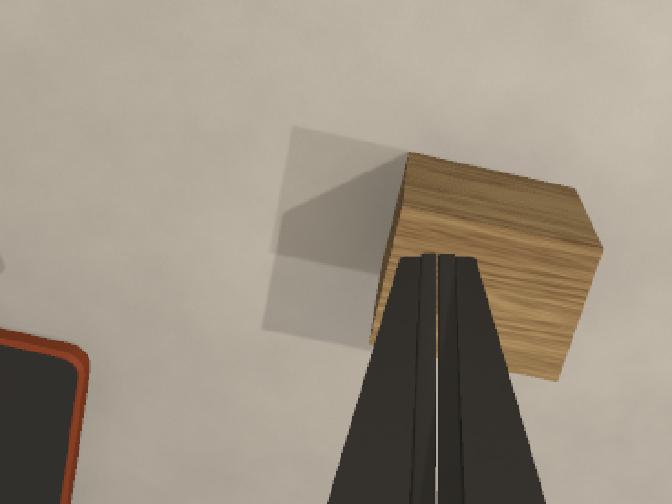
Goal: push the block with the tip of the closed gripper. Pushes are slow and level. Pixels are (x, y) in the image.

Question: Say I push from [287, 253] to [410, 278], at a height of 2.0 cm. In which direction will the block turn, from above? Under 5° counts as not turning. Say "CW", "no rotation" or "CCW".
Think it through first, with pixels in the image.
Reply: In the image, it goes mostly right.
The center of mass is at [479, 260]. Projected to the push's height, it's at [478, 256].
The push's line passes below the center of mass.
Pushing right, below the center of mass, turns it counterclockwise.
Answer: CCW
